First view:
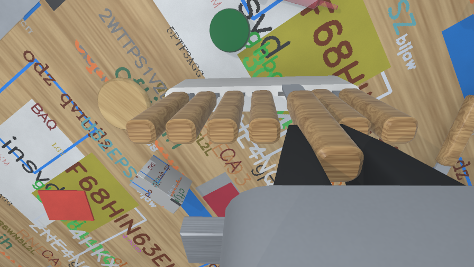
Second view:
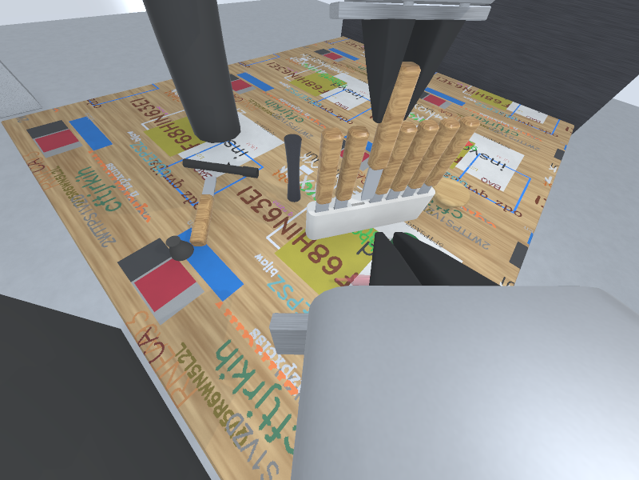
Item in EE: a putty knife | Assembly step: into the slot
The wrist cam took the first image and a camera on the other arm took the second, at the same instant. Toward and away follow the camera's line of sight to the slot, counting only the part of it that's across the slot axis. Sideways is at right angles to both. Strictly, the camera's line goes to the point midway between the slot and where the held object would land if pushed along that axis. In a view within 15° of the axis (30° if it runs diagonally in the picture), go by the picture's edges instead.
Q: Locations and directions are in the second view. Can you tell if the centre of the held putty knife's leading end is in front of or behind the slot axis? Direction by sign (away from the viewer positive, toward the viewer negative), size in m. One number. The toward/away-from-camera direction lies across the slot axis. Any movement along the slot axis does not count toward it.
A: -0.0082

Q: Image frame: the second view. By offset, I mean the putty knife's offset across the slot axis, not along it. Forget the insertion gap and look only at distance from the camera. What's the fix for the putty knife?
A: Move it away from the camera.

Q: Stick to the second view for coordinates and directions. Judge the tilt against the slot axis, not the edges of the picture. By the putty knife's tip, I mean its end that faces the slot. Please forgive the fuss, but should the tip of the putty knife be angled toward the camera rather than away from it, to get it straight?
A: No

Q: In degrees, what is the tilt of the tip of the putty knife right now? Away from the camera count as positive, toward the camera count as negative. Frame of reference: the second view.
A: -2°

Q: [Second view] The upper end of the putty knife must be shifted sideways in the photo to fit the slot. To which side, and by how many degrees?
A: Right, 3°

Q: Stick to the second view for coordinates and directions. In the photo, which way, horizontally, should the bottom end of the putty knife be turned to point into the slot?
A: Left
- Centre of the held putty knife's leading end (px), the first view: (290, 85)
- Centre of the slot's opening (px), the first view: (287, 93)
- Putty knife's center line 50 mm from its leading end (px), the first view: (302, 106)
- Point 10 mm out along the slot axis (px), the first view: (289, 96)
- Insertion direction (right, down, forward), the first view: [0.08, -0.37, 0.93]
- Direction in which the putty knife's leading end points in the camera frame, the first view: [0.06, -0.42, 0.90]
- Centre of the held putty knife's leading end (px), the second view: (366, 199)
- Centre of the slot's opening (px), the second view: (358, 204)
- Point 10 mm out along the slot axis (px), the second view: (360, 197)
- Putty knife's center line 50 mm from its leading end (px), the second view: (379, 156)
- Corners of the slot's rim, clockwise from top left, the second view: (351, 204), (363, 201), (365, 204), (352, 206)
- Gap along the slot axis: 0.0187 m
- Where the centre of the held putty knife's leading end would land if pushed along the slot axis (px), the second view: (362, 210)
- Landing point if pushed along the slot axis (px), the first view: (287, 80)

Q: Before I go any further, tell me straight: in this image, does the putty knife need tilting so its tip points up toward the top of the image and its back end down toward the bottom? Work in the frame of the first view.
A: No

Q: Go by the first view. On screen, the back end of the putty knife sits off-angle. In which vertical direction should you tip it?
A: Up
